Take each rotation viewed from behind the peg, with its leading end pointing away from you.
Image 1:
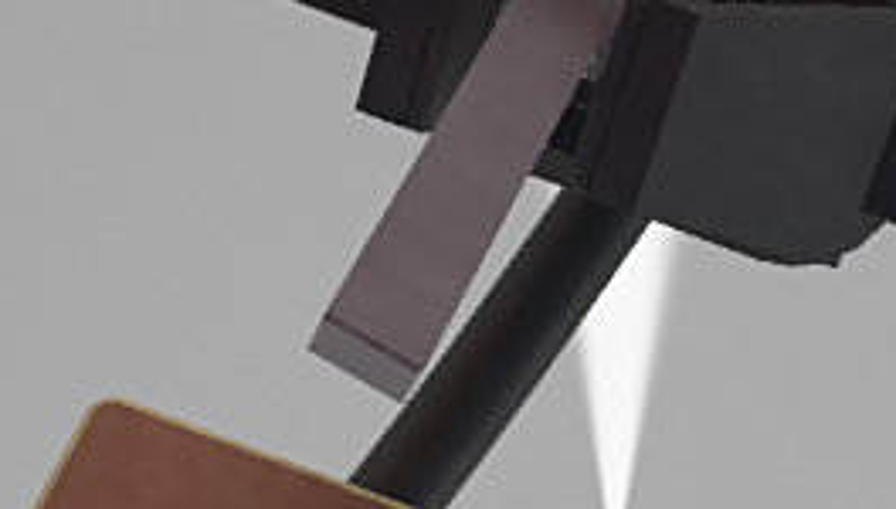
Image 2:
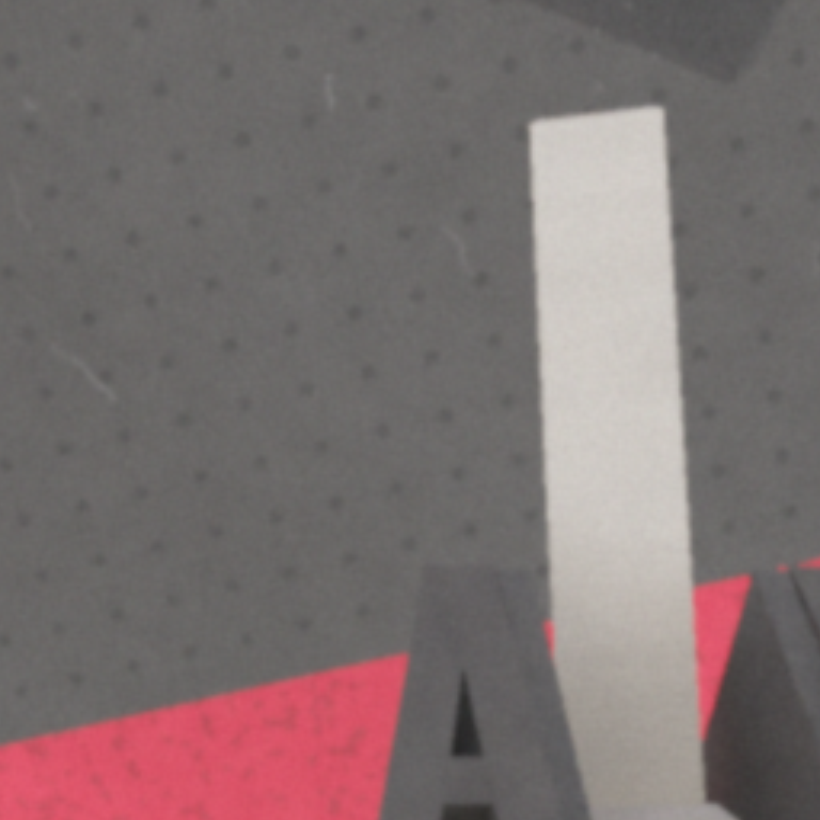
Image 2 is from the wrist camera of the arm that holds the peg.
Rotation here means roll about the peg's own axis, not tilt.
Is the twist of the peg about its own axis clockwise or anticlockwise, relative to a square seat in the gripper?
Anticlockwise
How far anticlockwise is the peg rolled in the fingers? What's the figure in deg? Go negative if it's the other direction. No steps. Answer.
15.1
